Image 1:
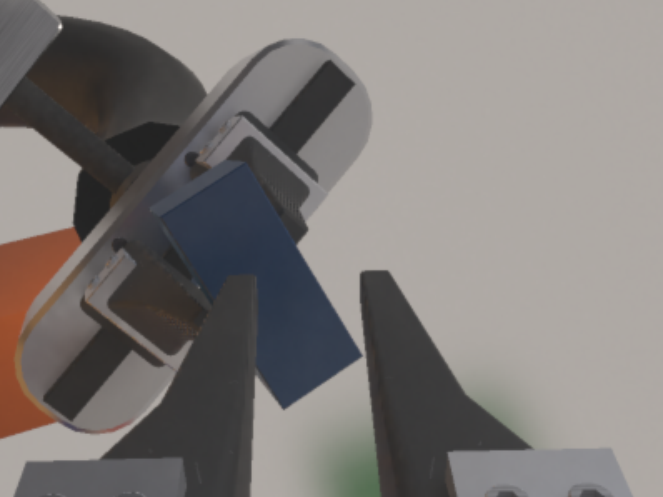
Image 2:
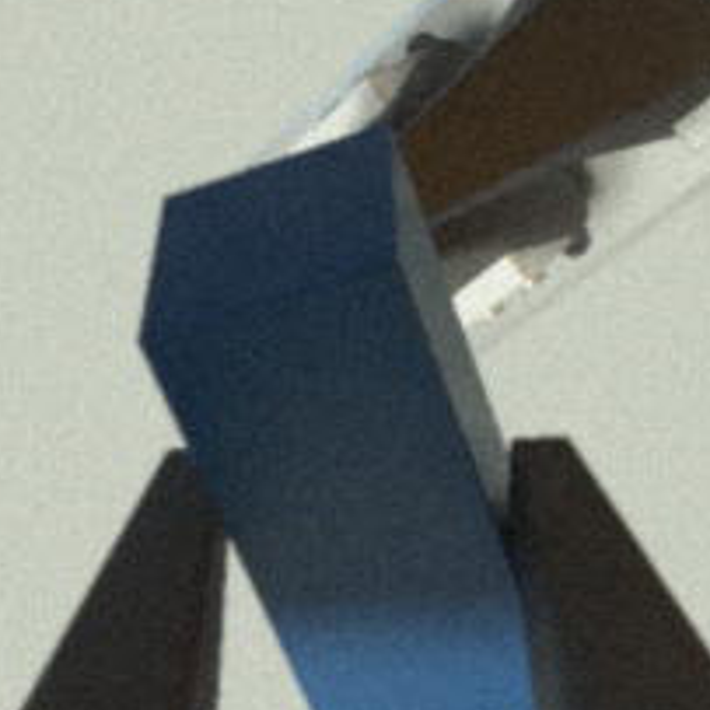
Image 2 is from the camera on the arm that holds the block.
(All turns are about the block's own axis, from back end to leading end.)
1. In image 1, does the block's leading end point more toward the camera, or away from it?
toward
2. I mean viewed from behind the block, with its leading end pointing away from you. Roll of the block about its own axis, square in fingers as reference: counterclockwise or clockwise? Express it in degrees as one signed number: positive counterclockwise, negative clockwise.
17
